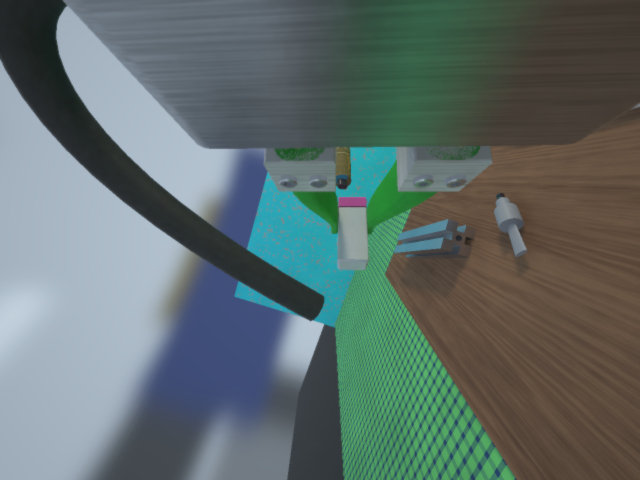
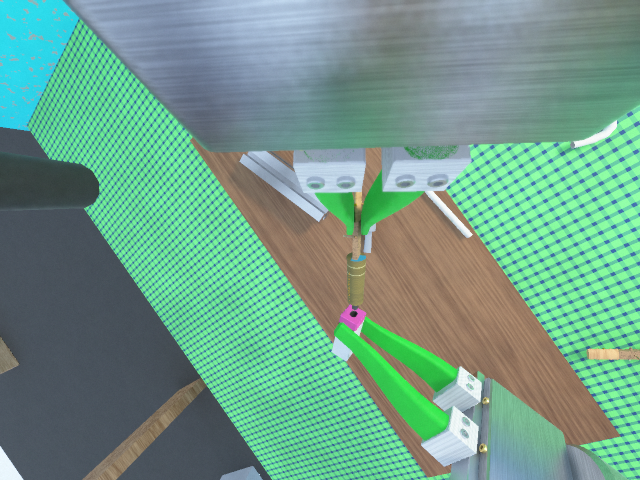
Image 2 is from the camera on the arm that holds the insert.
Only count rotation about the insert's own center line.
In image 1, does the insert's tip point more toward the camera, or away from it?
Toward
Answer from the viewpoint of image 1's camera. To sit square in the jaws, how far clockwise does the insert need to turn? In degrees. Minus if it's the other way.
15
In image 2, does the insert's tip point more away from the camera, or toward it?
Away
